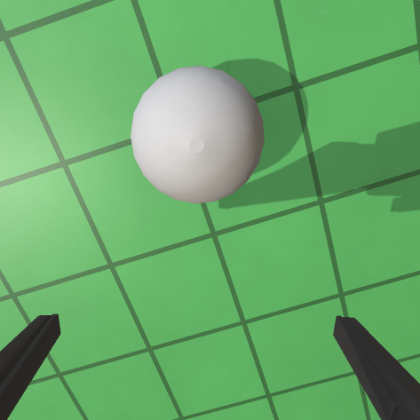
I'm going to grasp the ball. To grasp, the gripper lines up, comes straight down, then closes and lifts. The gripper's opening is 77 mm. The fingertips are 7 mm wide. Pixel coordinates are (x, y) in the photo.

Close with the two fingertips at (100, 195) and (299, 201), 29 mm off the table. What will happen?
It slips out as the fingers close.
